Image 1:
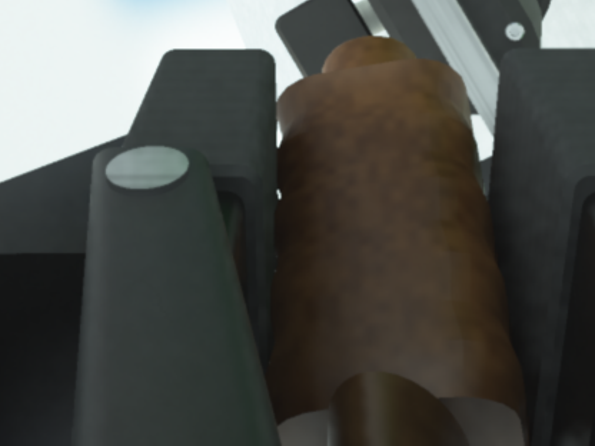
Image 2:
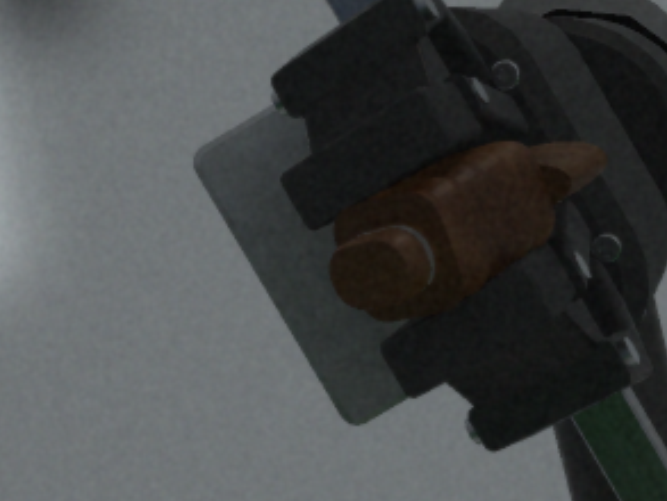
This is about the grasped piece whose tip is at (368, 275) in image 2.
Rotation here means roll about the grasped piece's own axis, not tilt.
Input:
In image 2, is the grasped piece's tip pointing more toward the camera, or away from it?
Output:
toward
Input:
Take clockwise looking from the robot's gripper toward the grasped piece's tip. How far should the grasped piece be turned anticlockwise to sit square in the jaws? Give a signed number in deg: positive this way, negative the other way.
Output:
-13
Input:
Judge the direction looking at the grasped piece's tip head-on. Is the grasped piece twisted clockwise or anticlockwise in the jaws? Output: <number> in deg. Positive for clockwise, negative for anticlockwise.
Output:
+13
